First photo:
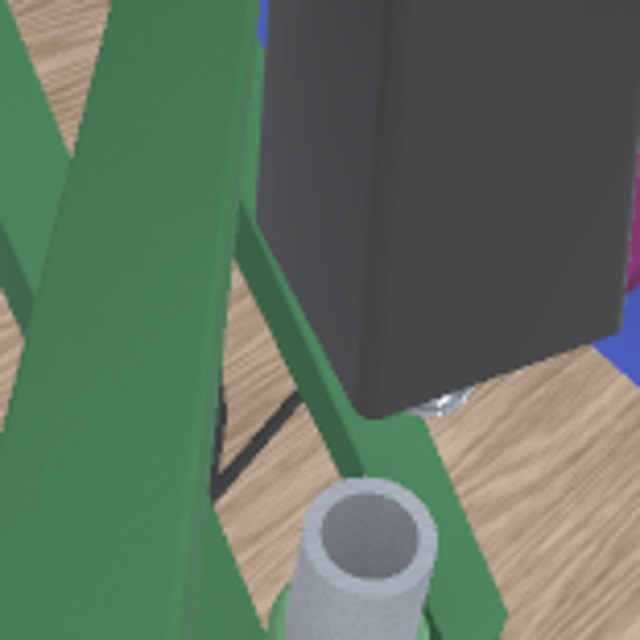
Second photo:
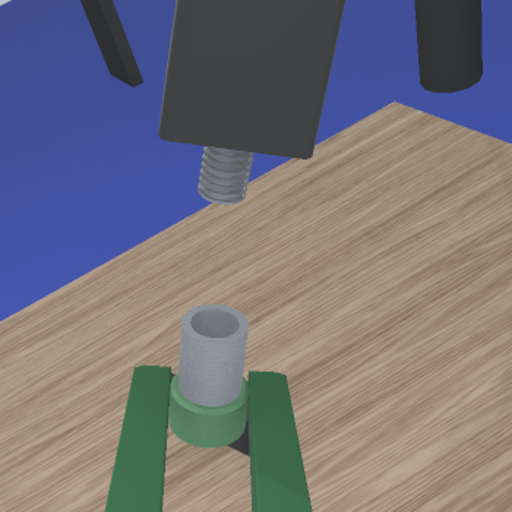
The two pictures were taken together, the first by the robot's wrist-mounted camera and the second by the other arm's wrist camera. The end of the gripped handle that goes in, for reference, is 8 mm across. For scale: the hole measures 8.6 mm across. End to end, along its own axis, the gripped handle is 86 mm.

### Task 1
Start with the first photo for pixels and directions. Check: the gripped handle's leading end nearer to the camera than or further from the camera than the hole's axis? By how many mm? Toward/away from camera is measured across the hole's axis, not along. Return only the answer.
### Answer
1.6 mm nearer
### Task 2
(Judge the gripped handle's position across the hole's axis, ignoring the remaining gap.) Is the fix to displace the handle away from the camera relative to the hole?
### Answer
Yes
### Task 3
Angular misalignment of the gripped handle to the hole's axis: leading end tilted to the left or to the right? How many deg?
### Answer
5 deg right
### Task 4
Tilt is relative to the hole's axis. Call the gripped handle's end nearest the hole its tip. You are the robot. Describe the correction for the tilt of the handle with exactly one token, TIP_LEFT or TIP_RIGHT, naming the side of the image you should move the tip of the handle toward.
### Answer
TIP_LEFT
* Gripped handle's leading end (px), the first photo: (426, 378)
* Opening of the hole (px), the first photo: (370, 535)
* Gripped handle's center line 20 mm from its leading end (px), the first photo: (440, 207)
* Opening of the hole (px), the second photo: (214, 323)
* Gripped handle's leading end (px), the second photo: (221, 193)
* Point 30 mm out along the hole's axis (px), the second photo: (227, 165)
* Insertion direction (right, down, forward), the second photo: [-0.04, 0.77, 0.63]
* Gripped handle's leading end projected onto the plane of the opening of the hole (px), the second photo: (212, 315)
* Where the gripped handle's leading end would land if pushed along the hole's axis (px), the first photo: (386, 556)
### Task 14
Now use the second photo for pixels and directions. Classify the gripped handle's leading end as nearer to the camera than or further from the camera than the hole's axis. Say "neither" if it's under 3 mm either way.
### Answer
neither
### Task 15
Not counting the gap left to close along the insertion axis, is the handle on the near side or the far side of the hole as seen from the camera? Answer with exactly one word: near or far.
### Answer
far
